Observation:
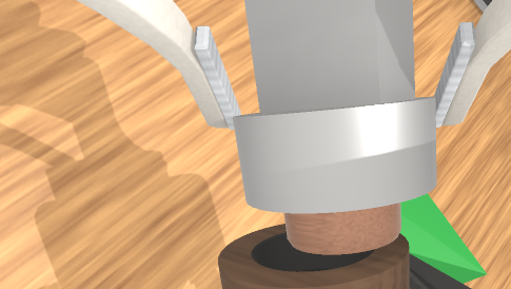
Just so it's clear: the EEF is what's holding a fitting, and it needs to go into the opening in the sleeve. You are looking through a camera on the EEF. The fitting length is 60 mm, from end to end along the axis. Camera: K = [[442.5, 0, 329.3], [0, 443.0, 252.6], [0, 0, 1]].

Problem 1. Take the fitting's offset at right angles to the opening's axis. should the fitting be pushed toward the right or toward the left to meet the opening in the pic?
toward the left

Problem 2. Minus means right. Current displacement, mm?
-6.6 mm

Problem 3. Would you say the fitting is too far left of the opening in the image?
No

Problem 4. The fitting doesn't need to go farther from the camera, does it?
No, it doesn't.

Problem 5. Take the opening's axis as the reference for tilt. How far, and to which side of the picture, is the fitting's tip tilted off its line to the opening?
2° to the right
